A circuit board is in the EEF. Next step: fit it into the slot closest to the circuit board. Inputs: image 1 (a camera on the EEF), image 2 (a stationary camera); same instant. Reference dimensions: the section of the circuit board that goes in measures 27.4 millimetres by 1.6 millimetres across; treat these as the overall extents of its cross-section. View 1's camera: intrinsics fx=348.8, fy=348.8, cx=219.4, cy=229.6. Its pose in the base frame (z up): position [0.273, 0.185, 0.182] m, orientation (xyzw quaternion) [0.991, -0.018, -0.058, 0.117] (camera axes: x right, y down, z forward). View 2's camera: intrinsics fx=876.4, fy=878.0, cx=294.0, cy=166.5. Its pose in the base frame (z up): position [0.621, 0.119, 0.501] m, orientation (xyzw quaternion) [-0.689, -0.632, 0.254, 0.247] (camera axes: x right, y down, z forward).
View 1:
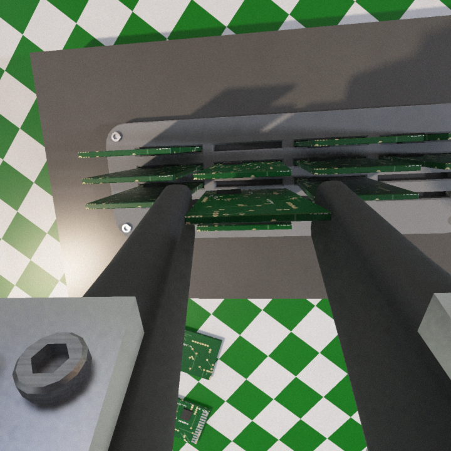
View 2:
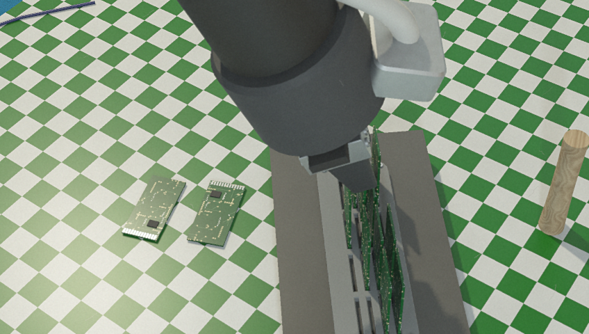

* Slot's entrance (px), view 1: (248, 183)
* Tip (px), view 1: (245, 191)
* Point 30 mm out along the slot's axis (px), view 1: (245, 192)
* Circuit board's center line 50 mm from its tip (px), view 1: (255, 213)
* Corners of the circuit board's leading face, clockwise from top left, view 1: (206, 190), (285, 187), (285, 192), (206, 195)
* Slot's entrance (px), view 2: (358, 230)
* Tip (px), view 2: (359, 204)
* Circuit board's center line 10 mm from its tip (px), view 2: (360, 195)
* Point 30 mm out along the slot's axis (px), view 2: (359, 201)
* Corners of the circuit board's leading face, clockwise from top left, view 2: (355, 186), (358, 186), (362, 221), (360, 221)
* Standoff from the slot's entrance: 27.7 mm
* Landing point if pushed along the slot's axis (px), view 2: (358, 230)
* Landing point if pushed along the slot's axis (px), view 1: (248, 183)

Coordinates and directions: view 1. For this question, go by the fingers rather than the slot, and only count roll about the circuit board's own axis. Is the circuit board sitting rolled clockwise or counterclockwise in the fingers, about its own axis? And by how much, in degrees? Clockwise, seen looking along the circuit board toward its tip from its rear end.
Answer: Counterclockwise, 1 degree

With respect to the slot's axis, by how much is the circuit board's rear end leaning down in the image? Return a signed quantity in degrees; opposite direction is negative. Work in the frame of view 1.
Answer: -2

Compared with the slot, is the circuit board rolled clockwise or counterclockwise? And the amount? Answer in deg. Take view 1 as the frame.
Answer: Clockwise, 1 degree

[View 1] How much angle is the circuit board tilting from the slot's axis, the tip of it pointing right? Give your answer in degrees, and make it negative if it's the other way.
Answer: -4

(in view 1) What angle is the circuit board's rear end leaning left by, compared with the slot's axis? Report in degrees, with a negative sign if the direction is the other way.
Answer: -4
